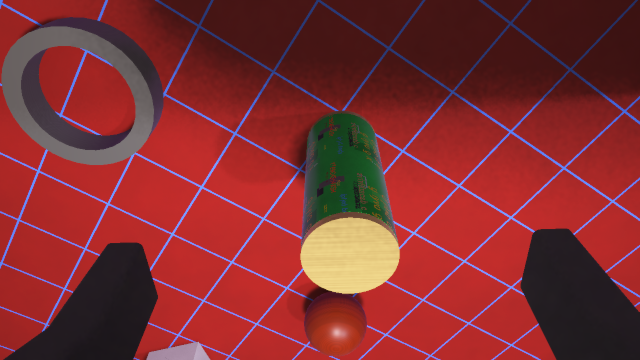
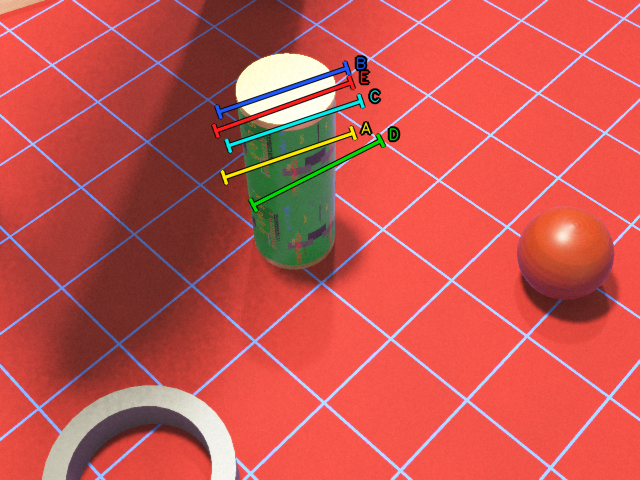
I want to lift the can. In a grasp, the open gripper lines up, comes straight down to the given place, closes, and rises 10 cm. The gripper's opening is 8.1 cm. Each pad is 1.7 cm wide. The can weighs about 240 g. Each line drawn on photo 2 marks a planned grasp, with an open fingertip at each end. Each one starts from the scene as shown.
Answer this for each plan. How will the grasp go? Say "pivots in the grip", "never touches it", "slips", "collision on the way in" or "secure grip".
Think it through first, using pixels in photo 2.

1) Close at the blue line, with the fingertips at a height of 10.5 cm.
Open fingertips: (218, 111) and (346, 68)
Way in: clear.
The fingers overlap it by 2.9 cm from their tips.
They meet a corner or a slope.
That's too steep for friction to hold.
Answer: slips

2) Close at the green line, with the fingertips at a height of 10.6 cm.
Open fingertips: (253, 205) and (380, 140)
Way in: clear.
Between the pads: nothing. They close 0.4 cm to the side of it.
Answer: never touches it
